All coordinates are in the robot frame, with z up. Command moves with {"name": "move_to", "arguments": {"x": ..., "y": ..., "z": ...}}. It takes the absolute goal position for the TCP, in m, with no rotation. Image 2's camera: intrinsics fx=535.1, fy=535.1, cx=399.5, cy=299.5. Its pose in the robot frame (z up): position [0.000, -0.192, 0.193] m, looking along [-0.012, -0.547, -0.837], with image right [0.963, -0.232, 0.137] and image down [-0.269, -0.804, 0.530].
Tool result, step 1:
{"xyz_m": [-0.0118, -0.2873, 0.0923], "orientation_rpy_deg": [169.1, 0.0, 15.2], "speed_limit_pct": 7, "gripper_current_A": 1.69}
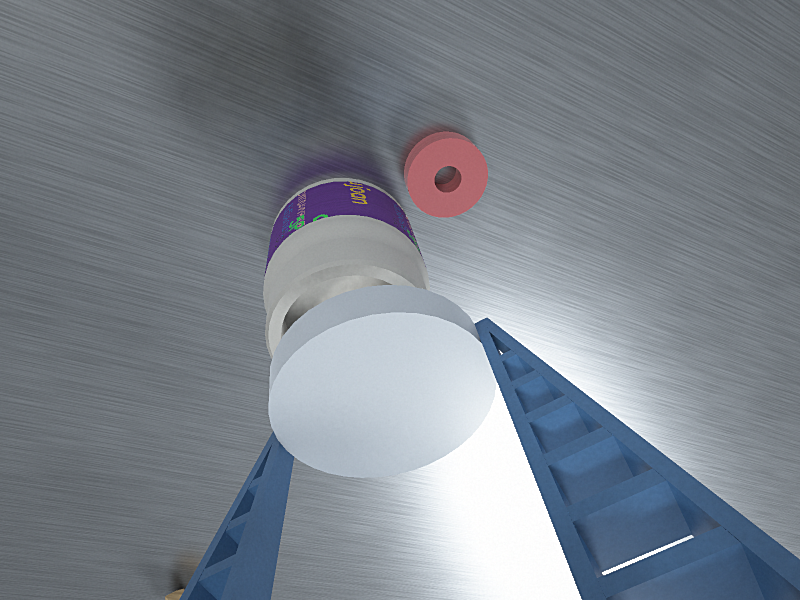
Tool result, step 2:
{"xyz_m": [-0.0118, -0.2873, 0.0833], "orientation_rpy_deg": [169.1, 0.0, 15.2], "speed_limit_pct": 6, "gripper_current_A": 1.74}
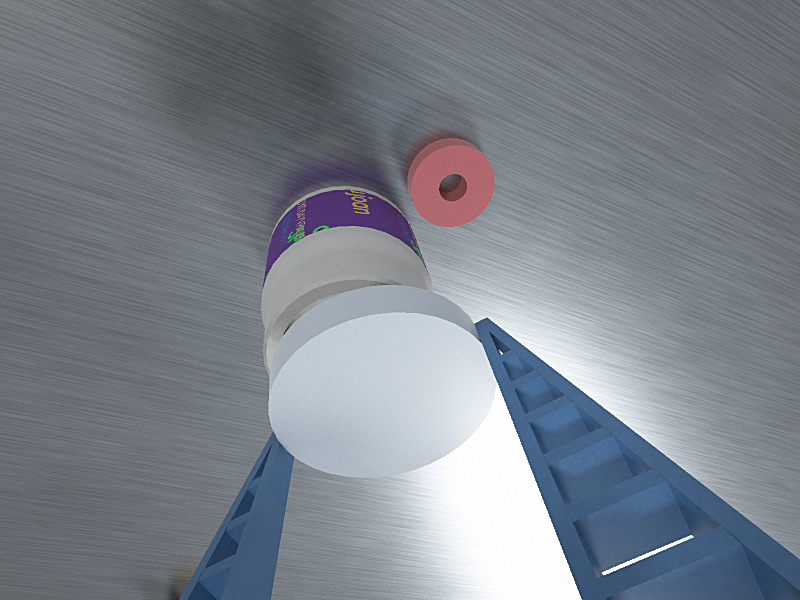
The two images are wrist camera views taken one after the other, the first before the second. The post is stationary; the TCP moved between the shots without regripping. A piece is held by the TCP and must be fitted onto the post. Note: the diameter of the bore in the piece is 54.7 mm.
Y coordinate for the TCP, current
-0.2873 m

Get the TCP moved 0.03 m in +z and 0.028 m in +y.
{"name": "move_to", "arguments": {"x": -0.0118, "y": -0.2593, "z": 0.1133}}
